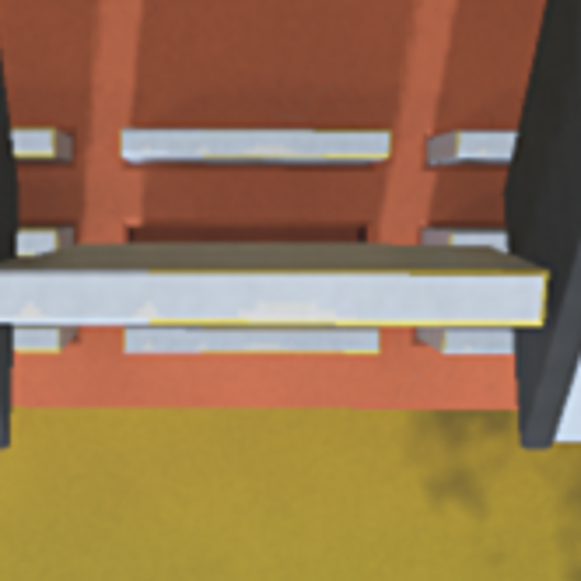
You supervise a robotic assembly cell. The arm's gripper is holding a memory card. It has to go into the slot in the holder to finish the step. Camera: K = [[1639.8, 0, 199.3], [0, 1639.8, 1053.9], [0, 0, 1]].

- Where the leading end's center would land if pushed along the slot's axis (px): [247, 238]
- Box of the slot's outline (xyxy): [127, 225, 368, 254]
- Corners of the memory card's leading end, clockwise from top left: [80, 243], [487, 244], [484, 283], [82, 282]
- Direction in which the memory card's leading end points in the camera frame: [0.08, -0.47, 0.88]
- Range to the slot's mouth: 18.6 cm
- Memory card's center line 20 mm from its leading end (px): [269, 281]
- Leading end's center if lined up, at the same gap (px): [282, 265]
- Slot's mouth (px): [248, 239]
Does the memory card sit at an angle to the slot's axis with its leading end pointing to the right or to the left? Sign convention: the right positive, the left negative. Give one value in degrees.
4.4
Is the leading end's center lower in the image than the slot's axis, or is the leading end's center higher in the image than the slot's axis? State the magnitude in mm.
Higher, 0.1 mm
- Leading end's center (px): [282, 263]
